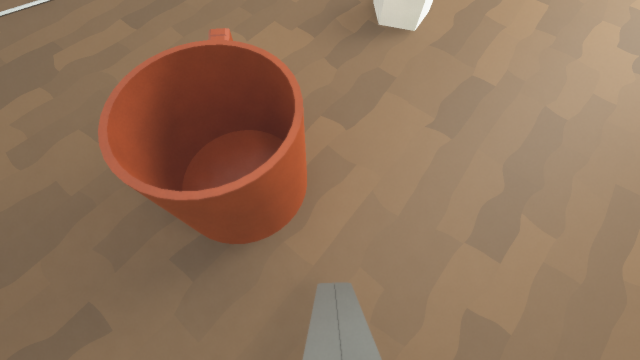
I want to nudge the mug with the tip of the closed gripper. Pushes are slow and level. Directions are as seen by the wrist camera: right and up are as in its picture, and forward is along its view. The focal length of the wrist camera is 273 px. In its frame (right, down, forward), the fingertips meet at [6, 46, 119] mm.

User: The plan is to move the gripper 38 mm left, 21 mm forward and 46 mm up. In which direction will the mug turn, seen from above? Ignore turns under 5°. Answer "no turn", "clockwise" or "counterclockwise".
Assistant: no turn
